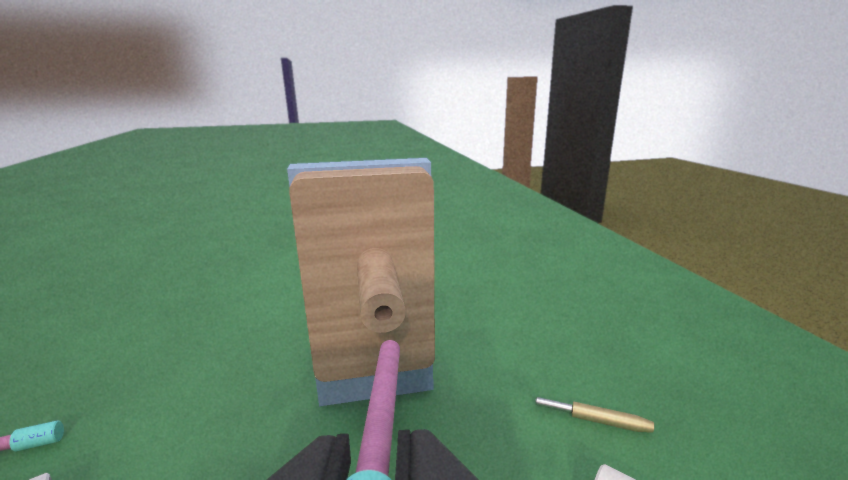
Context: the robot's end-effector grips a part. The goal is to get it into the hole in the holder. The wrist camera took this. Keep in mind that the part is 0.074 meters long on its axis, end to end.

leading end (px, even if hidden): [390, 348]
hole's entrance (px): [383, 313]
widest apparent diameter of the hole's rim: 18 px
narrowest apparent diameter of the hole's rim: 15 px
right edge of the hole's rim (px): [392, 311]
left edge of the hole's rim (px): [374, 315]
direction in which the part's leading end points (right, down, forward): [-0.03, -0.17, 0.98]
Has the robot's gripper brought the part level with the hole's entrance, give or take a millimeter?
no
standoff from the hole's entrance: 18.1 mm
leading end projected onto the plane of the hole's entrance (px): [384, 317]
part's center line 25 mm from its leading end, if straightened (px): [400, 407]
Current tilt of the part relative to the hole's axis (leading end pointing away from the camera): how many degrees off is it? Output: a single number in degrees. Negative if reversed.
12
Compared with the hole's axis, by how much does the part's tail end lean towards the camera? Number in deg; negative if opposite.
12
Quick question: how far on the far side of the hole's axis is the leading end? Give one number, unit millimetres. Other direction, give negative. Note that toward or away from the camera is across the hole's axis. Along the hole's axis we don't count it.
1.6
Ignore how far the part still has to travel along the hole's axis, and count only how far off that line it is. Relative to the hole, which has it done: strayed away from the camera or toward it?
away
